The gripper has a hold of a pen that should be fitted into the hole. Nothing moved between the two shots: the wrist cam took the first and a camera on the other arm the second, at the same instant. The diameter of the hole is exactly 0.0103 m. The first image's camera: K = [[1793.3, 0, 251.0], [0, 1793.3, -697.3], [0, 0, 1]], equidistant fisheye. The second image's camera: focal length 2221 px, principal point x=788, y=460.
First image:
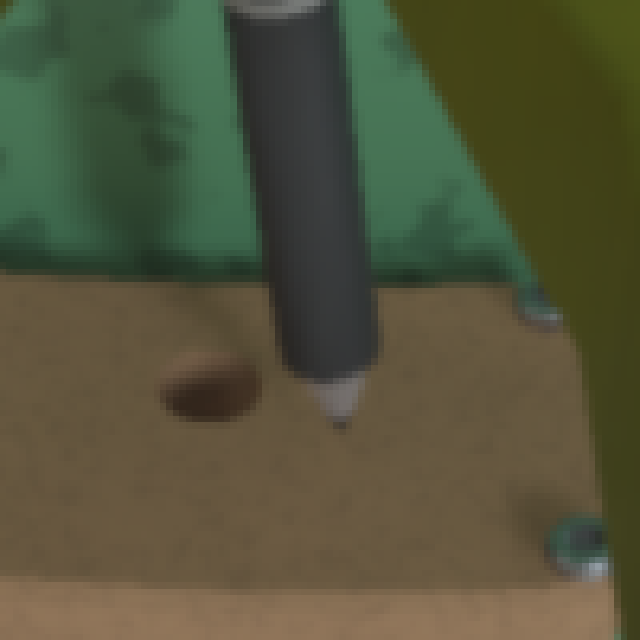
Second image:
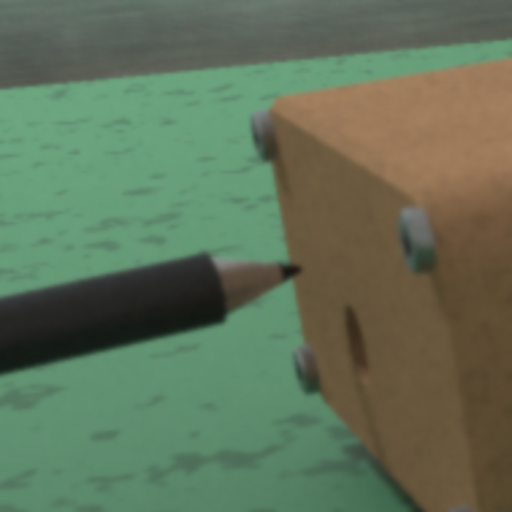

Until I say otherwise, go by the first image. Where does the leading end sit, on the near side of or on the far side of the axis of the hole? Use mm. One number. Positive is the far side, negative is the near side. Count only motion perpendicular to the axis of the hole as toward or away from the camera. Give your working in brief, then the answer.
The first image: leading end at x=341, y=427, hole at x=209, y=386
The second image: leading end at x=300, y=268, hole at x=356, y=344
Let g be the gap along the axis, d the offset away from the first image's camera, and s the offset to the right in the first image
s ≈ 12.6 mm
In the first image it looks -4.3 mm out along the axis: 0.68 g + 0.73 d - 0.04 s = -4.3
In the second image it looks 4.9 mm out along the axis: 0.98 g + 0.05 d + 0.18 s = 4.9
Solving: g = 3.1 mm, d = -8.1 mm
Final answer: -8.1
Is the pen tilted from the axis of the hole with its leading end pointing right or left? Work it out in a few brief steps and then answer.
Leading end at x=341, y=427
30 mm back along its center line: x=308, y=199
If it were straight, that would be at x=352, y=198
The difference has a component of 43.6 px left
At about 11.96 px/mm, that's 43.6 / 11.96 = 3.6 mm
Its back end leans asin(3.6 / 30) = 7° that way, so its leading end points right
Final answer: right
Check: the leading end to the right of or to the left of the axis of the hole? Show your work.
Leading end at x=341, y=427, hole at x=209, y=386
Gap along the axis ≈ 3.1 mm
Pushed straight in, it lands at x=340, y=447
Its miss has a component of 131.9 px right
Scale that way ≈ 10.5 px/mm
Offset = 131.9 / 10.5 = 12.6 mm
Final answer: right
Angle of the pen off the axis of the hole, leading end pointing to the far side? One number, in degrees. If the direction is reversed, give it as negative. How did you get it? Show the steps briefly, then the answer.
If it were straight, the pen would be seen about 42° from end-on
It's seen about 42° from end-on
Its back end leans 42 - 42 = 0°
Final answer: 0
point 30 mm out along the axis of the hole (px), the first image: x=206, y=163
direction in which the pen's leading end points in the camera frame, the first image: [0.12, 0.97, 0.21]
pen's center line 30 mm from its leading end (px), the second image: x=67, y=321
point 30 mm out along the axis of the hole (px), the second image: x=114, y=395
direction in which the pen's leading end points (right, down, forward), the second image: [0.85, -0.25, 0.46]
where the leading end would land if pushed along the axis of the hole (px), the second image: x=323, y=264
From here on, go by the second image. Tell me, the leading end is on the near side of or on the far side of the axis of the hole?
far side
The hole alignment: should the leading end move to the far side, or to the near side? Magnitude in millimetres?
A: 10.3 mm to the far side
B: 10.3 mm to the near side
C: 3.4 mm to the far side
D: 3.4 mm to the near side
B
